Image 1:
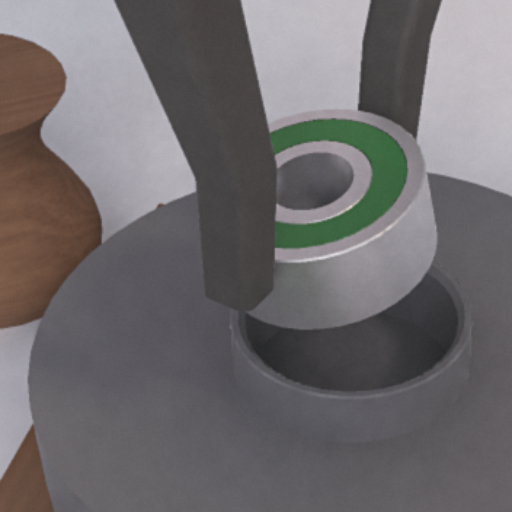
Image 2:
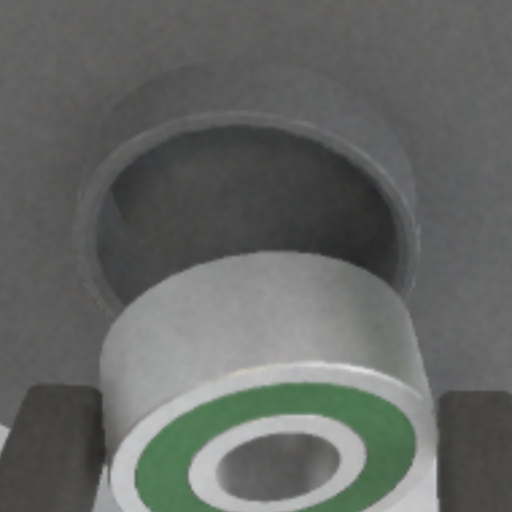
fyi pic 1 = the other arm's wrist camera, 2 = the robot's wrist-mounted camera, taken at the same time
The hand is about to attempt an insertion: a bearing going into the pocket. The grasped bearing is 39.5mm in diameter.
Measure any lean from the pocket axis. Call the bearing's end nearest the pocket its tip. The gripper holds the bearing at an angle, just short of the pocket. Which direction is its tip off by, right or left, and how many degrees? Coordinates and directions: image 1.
Right, 10 degrees
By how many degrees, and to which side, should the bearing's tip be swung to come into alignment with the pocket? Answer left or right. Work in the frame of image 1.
10 degrees, left
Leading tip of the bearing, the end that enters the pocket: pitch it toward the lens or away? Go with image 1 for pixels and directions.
Toward the lens
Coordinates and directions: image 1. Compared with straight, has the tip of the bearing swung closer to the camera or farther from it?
farther
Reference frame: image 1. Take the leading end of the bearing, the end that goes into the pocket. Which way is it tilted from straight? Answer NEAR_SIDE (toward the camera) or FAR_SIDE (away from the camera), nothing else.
FAR_SIDE
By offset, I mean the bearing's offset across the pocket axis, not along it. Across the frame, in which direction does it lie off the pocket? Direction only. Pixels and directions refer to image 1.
left
